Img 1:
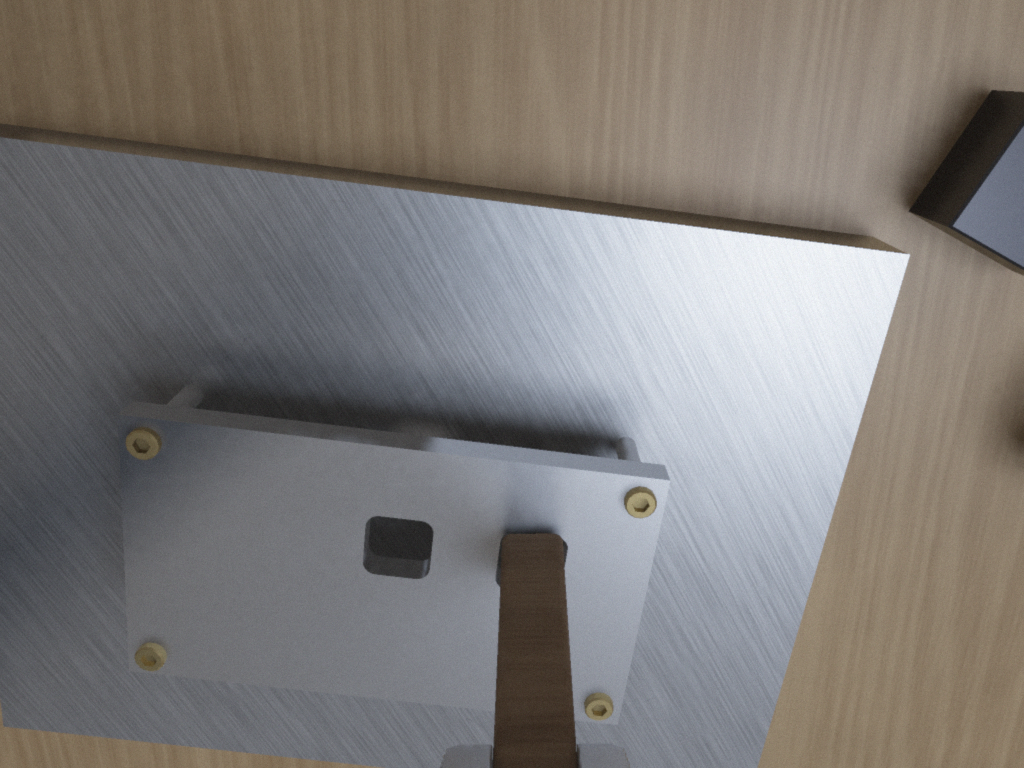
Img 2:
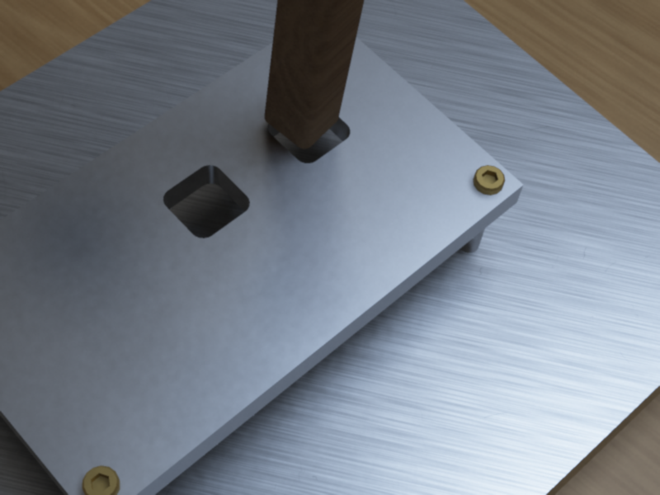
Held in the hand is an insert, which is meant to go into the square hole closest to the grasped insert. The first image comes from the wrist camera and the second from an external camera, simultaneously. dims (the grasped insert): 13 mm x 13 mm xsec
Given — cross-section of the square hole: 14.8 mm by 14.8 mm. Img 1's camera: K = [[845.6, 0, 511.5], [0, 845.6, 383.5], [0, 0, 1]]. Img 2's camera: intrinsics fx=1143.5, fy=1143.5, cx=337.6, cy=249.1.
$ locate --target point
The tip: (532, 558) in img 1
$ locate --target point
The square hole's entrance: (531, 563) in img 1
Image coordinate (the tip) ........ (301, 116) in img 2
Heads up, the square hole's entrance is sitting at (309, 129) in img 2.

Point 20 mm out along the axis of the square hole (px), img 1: (532, 619)
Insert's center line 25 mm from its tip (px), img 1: (533, 639)
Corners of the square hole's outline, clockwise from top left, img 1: (501, 530), (569, 538), (559, 595), (493, 588)
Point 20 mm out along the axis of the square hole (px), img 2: (312, 72)
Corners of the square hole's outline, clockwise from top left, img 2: (262, 125), (311, 91), (355, 132), (306, 168)
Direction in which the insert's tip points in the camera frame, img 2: [-0.12, 0.45, 0.89]
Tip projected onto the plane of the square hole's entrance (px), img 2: (301, 122)
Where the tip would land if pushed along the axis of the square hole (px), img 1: (532, 553)
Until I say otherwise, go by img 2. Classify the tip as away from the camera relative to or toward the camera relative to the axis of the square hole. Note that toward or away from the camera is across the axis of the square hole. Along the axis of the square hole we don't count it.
Away
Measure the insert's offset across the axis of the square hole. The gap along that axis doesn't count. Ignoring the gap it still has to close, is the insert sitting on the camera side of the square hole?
No
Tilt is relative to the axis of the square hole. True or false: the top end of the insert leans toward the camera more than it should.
True
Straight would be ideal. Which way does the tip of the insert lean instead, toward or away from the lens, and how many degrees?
Away from the lens, 2.9°
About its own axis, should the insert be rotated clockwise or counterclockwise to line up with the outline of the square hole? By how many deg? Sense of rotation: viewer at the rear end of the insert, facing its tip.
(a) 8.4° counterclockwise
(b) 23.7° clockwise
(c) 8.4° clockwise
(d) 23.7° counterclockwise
c
